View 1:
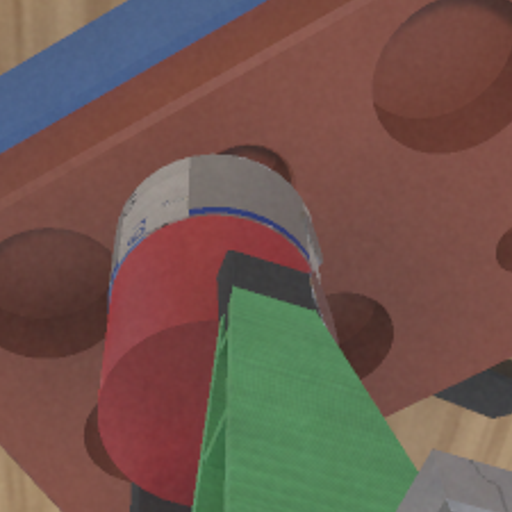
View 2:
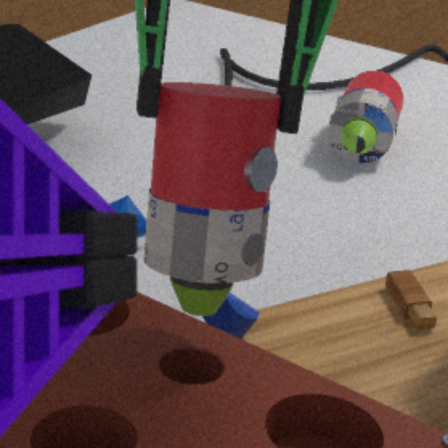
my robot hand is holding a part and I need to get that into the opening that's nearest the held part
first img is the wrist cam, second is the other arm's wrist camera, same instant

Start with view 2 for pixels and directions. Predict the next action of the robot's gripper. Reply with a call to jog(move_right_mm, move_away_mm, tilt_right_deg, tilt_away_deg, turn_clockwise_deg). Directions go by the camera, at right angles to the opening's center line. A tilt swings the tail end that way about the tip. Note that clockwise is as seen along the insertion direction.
jog(-0.6, -9.5, 1, -10, 0)
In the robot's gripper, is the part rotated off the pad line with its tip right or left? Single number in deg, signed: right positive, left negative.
2
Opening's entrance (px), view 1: (244,190)
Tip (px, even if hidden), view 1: (214,207)
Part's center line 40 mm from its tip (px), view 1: (214,323)
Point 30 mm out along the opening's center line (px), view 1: (272,276)
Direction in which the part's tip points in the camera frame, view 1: [0.02, -0.63, 0.78]
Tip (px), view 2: (199,309)
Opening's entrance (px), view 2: (191,364)
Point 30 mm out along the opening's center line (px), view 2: (200,275)
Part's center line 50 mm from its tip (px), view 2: (214,146)
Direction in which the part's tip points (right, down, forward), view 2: [-0.10, 0.96, 0.25]
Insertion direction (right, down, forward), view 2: [-0.12, 0.90, 0.41]
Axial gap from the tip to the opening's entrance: 13 mm
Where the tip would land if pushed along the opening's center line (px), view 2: (195,347)
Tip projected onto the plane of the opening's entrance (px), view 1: (204,171)
